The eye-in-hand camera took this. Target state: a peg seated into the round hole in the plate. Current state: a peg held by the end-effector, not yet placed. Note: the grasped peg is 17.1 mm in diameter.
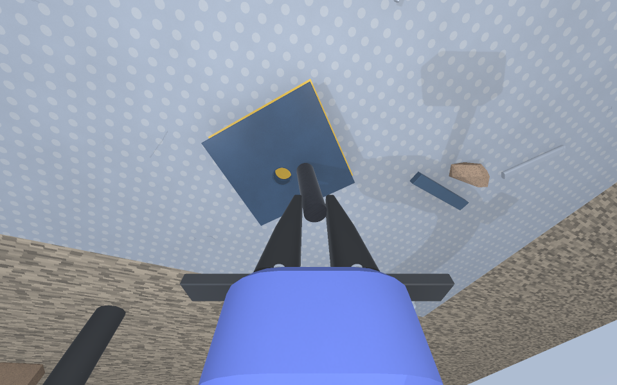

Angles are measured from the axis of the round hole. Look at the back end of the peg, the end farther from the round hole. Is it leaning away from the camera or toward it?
Away

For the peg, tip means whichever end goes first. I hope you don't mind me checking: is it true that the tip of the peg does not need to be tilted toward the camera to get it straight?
Yes

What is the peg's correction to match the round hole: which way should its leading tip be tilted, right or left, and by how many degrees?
Right, 7 degrees

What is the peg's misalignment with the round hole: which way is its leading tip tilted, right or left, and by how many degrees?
Left, 7 degrees

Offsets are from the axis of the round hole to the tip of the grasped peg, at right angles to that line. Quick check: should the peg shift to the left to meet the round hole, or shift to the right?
It should shift to the left.

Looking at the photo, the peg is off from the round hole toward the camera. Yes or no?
Yes
